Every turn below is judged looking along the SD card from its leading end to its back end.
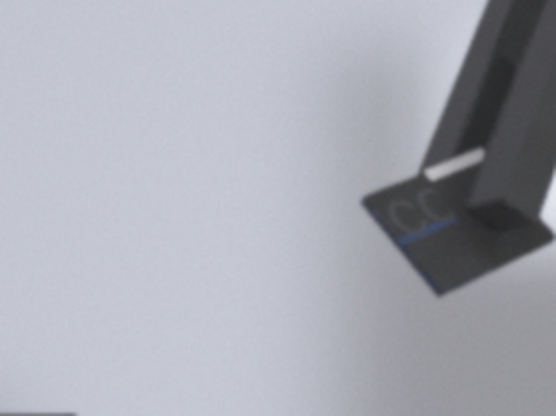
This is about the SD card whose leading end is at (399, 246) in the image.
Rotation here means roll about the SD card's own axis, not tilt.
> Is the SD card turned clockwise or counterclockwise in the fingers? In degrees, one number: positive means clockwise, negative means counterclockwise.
-32
